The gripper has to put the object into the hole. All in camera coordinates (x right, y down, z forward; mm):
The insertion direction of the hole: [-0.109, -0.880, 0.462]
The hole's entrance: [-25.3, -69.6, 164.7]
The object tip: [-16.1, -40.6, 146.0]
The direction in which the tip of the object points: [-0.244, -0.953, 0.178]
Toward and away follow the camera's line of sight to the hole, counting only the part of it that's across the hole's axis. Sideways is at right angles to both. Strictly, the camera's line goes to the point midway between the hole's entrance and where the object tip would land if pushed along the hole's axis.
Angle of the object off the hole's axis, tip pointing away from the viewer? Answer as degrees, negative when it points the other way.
-16
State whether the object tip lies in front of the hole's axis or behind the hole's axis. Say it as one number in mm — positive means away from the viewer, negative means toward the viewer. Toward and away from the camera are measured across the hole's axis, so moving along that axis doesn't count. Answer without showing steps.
-3.4
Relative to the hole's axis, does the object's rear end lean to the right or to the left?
Right
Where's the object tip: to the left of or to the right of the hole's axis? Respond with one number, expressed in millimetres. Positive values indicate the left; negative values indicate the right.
-5.2
